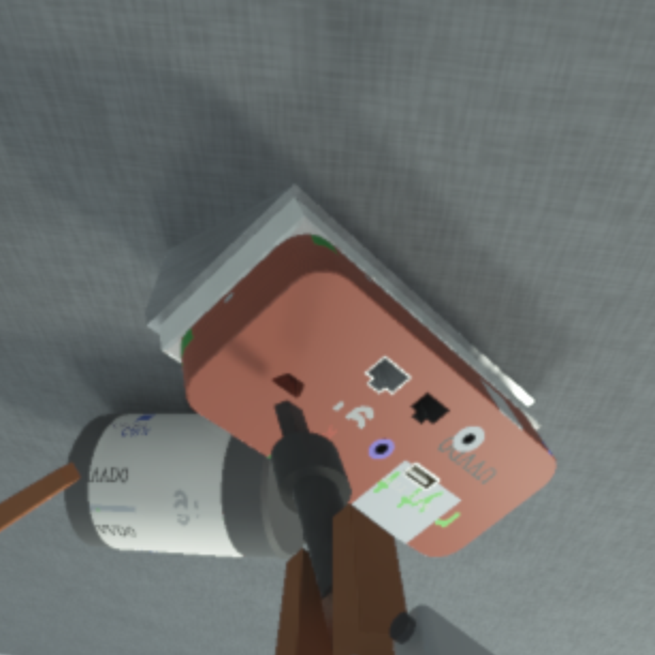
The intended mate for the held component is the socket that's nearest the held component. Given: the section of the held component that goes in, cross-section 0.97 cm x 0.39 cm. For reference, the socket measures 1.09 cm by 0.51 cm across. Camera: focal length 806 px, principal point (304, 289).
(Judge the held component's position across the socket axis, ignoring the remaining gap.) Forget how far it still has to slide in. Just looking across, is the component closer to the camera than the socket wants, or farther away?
farther away
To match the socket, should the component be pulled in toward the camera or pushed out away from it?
Pulled in
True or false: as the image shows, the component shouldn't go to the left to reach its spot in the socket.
True
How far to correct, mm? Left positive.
-2.1 mm
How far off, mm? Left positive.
2.1 mm
